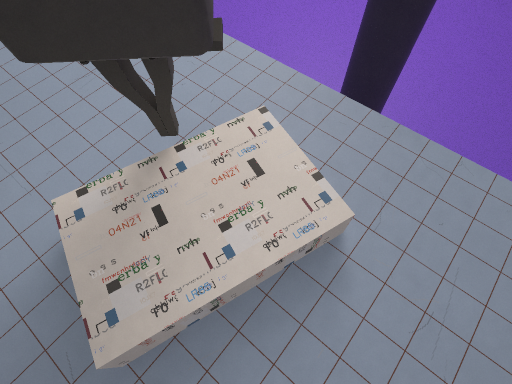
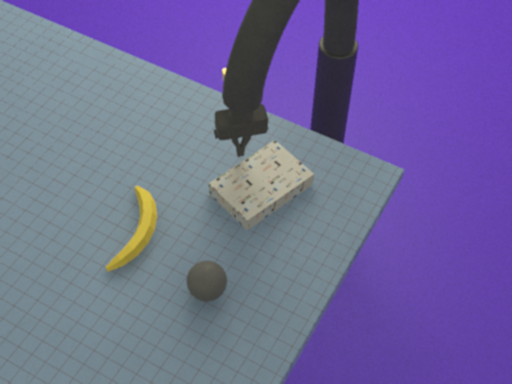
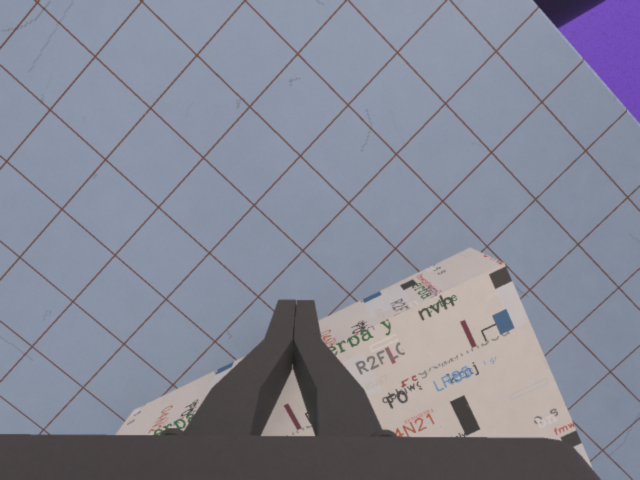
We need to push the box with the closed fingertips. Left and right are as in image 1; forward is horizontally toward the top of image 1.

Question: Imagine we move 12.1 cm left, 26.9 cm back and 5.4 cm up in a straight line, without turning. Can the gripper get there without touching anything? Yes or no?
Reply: Yes
